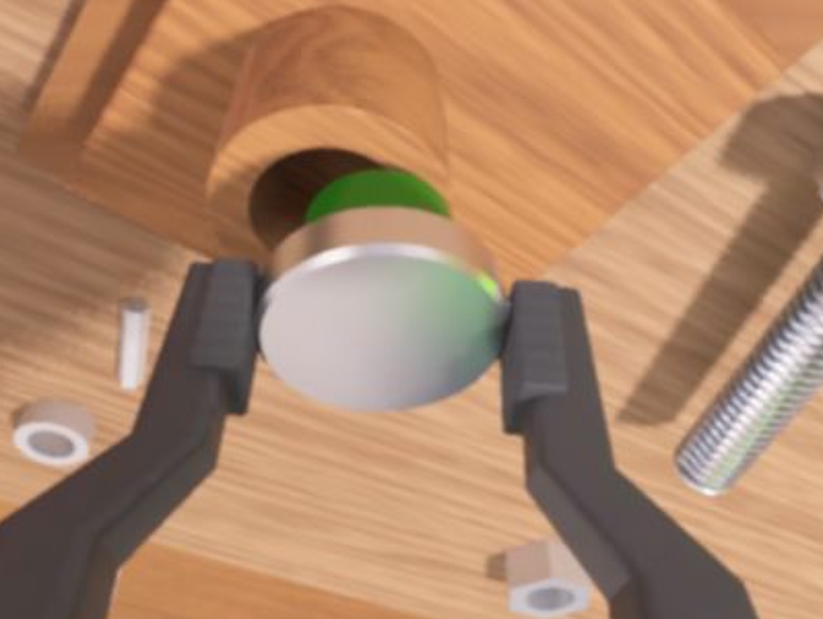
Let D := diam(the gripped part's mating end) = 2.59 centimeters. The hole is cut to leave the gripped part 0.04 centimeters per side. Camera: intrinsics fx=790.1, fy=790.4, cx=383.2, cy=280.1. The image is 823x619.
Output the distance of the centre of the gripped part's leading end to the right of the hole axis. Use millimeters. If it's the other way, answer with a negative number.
8.2
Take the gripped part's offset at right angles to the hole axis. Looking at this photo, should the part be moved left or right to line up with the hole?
It should be moved left.
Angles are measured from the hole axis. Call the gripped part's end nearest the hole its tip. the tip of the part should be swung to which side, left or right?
right
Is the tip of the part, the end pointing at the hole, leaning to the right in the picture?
No
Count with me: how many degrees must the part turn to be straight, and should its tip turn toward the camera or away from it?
3 degrees, away from the camera.
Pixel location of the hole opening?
(329, 215)
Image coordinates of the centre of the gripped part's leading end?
(379, 228)
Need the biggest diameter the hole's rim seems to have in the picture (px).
162 px
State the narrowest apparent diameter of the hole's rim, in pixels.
127 px
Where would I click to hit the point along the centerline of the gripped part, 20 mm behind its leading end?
(382, 321)
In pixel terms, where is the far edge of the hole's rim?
(327, 275)
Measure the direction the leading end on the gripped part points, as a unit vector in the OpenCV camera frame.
[-0.03, -0.72, 0.70]
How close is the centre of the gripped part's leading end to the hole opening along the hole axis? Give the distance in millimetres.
2.9 mm
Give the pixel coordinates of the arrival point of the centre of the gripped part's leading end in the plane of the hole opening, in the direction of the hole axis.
(379, 217)
